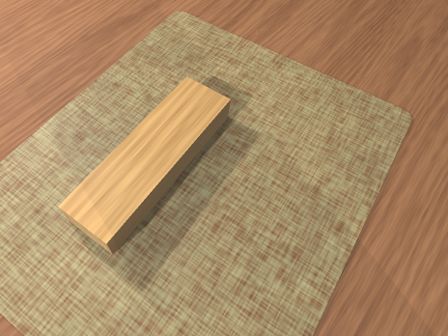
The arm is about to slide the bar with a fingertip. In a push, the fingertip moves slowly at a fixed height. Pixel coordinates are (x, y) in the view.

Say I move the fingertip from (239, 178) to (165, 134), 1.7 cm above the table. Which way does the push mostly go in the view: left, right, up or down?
left

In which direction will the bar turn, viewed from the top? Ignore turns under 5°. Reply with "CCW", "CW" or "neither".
CCW
